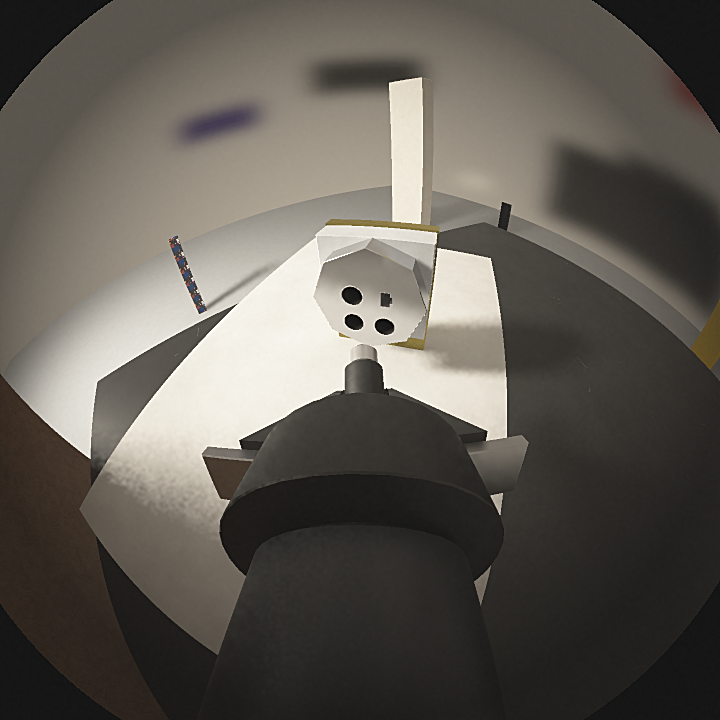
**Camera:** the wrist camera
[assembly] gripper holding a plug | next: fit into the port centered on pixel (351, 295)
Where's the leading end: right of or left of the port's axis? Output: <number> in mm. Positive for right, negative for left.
23

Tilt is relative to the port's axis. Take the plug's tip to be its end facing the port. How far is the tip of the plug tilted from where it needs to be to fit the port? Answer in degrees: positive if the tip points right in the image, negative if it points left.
-20°

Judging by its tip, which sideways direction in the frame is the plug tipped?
Left

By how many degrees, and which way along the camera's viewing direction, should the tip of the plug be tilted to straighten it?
3° away from the camera

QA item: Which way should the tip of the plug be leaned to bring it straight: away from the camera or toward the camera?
The tip should be leaned 3° away from the camera.

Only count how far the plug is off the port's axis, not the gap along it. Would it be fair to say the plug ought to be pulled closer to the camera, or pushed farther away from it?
pushed

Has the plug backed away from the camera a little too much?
No

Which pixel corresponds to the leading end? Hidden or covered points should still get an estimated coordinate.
(363, 349)

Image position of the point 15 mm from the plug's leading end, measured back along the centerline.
(363, 371)

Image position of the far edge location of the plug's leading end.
(359, 355)

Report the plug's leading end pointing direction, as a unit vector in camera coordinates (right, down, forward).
[-0.01, -0.83, 0.56]

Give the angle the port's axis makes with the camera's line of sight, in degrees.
37

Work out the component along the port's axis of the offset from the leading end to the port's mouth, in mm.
61

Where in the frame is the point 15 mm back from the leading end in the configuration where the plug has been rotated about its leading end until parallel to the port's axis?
(355, 368)
